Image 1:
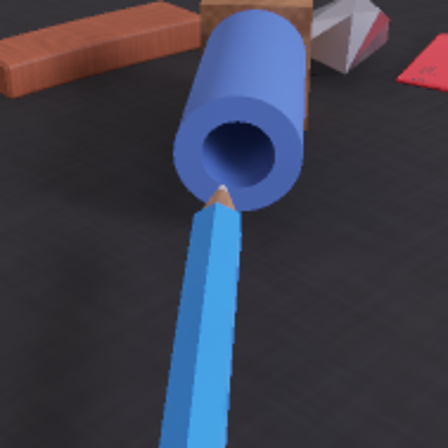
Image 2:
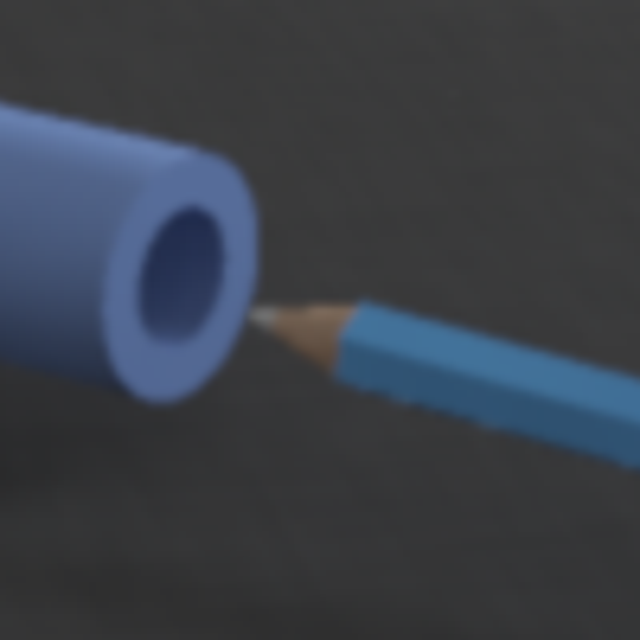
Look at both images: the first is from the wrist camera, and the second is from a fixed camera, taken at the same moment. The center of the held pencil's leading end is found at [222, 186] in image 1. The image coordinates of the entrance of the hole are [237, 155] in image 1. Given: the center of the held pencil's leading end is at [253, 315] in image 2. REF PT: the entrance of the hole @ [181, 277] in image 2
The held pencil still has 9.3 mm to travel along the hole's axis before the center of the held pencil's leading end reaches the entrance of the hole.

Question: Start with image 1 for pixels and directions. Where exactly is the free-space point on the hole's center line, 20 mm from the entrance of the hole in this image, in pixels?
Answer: [228, 212]
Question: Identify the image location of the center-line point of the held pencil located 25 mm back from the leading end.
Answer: [211, 277]
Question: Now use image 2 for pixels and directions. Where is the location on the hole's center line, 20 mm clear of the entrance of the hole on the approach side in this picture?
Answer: [364, 321]
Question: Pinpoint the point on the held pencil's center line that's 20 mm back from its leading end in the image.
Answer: [443, 369]
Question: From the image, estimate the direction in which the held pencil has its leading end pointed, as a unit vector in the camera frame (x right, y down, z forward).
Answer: [-0.84, -0.11, 0.53]
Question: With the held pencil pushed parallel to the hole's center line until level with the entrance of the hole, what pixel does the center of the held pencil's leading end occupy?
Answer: [169, 294]
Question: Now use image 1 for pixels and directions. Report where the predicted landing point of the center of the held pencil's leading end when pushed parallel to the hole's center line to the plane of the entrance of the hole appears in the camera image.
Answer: [227, 161]
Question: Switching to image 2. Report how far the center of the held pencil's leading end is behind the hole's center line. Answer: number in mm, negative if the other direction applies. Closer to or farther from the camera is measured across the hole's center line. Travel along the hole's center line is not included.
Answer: -1.2
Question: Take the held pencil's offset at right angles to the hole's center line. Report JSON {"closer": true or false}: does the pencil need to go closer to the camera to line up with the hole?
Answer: {"closer": false}
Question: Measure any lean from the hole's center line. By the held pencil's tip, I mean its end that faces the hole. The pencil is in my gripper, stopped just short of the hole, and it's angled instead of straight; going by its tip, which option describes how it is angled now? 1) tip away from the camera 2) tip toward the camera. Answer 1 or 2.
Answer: 2
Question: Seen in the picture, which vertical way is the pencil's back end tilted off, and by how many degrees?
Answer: Down, 1.8°
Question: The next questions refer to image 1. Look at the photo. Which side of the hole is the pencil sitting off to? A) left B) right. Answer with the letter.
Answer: A
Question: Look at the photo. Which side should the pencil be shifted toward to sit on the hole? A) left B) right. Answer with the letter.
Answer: B
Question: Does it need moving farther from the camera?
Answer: No.
